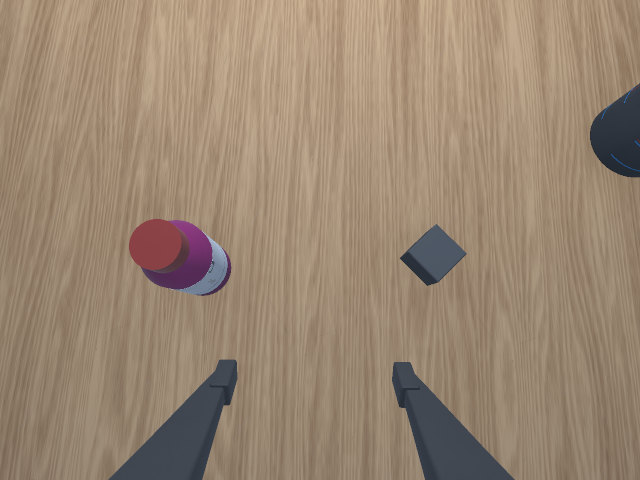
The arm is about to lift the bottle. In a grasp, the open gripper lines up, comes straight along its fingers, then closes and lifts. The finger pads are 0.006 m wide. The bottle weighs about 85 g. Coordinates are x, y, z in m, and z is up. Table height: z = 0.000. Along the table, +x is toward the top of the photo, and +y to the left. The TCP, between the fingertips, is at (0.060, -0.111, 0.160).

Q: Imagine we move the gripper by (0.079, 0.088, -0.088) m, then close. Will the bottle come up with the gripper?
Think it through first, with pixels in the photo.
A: Open fingertips: (124, 218) and (217, 220)
Their height above the table: 0.072 m
Way in: clear.
The fingers overlap it by 0.034 m from their tips.
Width at the pads: 0.024 m
Once gripped, the pads press on it about 5° from head-on.
Weight: about 85 g
Center of mass: (186, 259)
The pads can hold that.
Answer: Yes.

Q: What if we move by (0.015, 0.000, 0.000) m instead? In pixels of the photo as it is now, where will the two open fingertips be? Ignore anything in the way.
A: (239, 326) and (391, 328)

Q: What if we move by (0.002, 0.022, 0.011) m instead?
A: (166, 366) and (334, 369)
